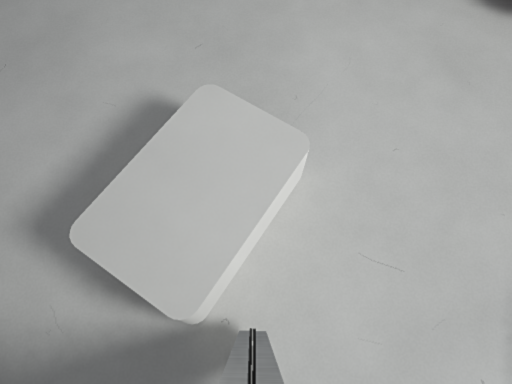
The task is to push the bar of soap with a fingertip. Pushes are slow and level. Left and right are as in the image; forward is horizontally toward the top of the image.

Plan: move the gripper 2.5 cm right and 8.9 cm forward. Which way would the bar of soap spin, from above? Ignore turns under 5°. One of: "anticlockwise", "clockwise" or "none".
anticlockwise
